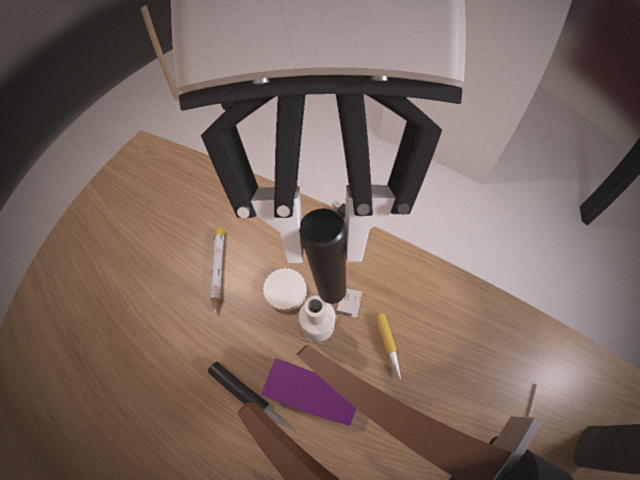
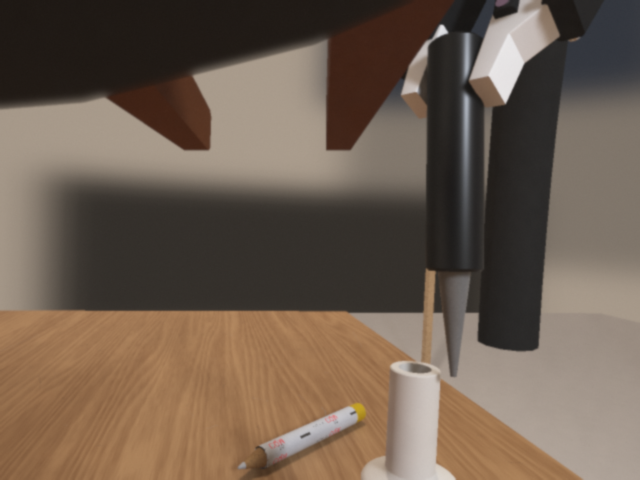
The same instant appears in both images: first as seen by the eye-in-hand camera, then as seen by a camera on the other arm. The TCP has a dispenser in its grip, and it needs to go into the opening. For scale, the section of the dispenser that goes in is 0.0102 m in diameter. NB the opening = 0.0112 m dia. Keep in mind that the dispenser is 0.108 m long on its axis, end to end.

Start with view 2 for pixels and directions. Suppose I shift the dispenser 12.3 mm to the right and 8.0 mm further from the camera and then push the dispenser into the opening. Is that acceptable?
No. That move goes the wrong way. Swing the dispenser's tail end 2° to the right and 4° nearer to the camera, pivoting on its bottom. Shift the dispenser 12.3 mm to the left and 8.0 mm further from the camera. Then guide it straight in.
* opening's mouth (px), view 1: (315, 306)
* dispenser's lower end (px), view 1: (334, 305)
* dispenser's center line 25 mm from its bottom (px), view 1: (332, 295)
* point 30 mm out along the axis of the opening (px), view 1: (313, 294)
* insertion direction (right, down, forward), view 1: [0.02, 0.49, 0.87]
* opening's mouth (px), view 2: (415, 368)
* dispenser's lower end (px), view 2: (453, 376)
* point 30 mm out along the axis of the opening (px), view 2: (419, 280)
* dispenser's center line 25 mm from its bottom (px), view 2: (453, 297)
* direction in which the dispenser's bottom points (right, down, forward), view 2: [-0.02, 1.00, -0.04]
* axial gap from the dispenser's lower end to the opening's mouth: 1.2 mm
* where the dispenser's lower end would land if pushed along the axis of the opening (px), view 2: (453, 380)
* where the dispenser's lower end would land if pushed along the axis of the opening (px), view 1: (334, 305)
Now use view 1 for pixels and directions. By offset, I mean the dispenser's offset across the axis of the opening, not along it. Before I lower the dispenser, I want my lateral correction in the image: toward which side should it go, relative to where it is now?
The left.
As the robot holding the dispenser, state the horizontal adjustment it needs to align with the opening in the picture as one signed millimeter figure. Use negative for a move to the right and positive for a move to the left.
+14.7 mm
